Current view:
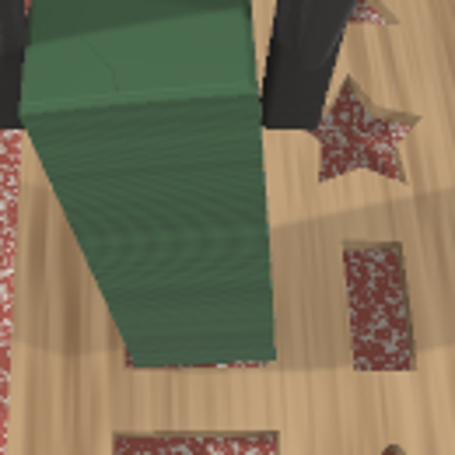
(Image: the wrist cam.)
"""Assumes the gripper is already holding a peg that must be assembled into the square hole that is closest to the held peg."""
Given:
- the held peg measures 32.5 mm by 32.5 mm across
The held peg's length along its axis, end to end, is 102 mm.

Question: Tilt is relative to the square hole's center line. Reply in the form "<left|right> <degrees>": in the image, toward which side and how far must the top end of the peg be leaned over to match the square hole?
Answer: right 8

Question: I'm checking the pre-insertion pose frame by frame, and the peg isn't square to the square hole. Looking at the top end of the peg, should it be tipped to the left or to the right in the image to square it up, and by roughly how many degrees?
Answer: To the right, about 8°

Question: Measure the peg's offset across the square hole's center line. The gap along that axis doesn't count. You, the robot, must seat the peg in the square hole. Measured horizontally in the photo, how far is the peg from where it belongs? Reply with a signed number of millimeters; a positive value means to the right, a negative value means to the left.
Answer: +2.9 mm

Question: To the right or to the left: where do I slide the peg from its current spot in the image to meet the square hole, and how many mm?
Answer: To the left, 2.9 mm

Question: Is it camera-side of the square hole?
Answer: Yes.

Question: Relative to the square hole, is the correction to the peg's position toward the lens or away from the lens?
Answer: Away from the lens

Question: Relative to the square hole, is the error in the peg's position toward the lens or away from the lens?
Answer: Toward the lens
